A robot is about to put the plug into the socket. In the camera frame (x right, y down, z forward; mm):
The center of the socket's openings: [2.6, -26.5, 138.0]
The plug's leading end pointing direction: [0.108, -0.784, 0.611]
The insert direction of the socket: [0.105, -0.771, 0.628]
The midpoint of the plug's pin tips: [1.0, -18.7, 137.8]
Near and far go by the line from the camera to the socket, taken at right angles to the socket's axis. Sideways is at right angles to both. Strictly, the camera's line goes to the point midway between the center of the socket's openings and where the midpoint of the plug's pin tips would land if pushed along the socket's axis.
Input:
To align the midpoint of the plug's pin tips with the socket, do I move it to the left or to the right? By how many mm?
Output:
Right, 1 mm
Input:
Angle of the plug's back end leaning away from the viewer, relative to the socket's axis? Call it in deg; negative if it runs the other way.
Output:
1
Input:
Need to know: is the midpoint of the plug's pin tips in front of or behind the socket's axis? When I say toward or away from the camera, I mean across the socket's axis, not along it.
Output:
Behind
